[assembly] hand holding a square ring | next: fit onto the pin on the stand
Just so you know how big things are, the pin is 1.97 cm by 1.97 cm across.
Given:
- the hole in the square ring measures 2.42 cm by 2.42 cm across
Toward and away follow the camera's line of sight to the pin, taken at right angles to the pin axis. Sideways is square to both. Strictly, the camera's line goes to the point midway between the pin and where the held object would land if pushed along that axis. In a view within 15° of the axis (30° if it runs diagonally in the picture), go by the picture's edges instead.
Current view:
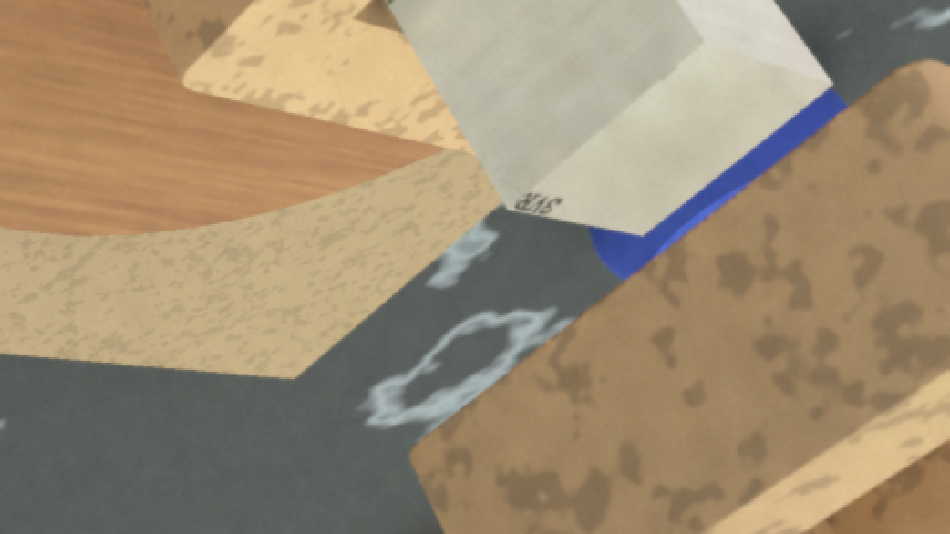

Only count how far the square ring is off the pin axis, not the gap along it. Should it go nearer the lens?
Yes
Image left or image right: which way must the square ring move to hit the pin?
Image left
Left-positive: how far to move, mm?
1.6 mm
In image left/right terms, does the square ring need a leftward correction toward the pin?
Yes
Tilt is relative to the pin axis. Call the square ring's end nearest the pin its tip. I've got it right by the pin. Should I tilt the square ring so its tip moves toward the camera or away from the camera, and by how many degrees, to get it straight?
Tip toward the camera, 2.3°
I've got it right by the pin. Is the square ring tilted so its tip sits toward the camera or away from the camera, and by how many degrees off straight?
Tip away from the camera, 2.3°
